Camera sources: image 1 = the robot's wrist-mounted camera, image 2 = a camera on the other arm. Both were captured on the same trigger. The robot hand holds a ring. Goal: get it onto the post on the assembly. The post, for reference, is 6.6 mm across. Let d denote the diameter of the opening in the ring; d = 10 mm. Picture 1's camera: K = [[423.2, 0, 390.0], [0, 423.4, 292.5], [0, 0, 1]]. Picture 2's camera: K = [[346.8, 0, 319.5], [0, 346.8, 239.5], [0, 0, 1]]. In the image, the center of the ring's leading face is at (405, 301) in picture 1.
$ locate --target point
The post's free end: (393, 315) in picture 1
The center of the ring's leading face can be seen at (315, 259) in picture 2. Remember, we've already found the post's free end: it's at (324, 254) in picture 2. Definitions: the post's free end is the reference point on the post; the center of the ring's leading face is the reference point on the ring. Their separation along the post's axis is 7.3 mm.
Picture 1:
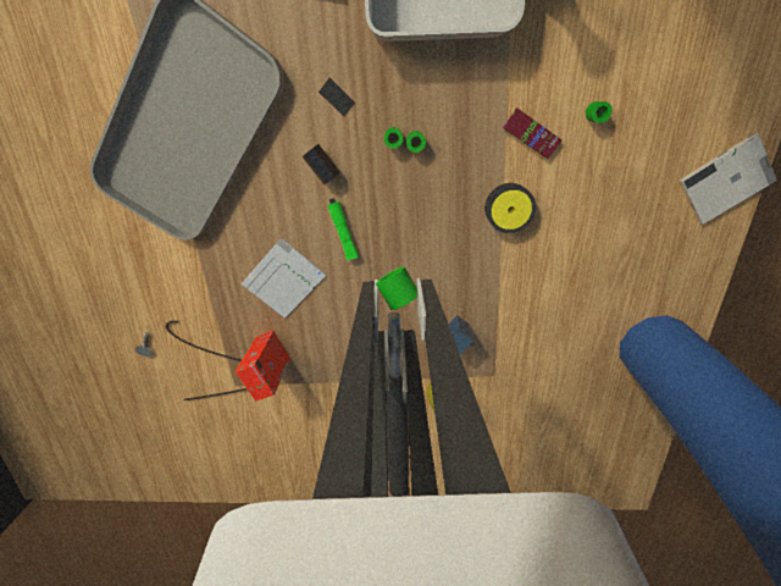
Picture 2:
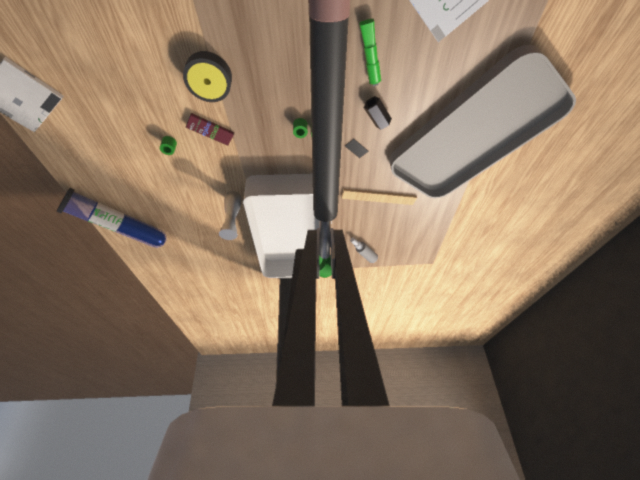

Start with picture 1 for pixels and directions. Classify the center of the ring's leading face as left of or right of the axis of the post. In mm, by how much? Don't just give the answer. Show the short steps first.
Leading end at (405, 301), post at (393, 315)
Gap along the axis ≈ 7.3 mm
Pushed straight on, it lands at (405, 313)
Its miss has a component of 11.7 px right
Scale that way ≈ 2.01 px/mm
Offset = 11.7 / 2.01 = 5.8 mm
Answer: Right, 5.8 mm
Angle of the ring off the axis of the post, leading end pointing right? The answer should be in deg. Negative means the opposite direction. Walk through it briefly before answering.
Leading end at (405, 301)
10 mm back along its center line: (395, 283)
If it were straight, that would be at (404, 283)
The difference has a component of 9.9 px left
At about 2.08 px/mm, that's 9.9 / 2.08 = 4.8 mm
Its tail end leans asin(4.8 / 10) = 29° that way, so its leading end points right
Answer: 29
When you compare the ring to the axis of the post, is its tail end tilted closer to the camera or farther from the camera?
Farther
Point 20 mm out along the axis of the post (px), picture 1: (392, 279)
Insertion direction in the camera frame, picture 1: [0.03, 0.87, 0.50]
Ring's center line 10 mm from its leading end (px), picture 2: (322, 264)
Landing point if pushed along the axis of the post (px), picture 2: (315, 253)
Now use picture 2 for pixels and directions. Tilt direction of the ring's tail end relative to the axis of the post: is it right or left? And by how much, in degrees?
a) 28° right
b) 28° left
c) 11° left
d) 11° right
a
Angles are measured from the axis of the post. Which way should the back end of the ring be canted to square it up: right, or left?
It should be canted left.
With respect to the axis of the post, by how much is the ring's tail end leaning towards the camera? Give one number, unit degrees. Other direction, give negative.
-17
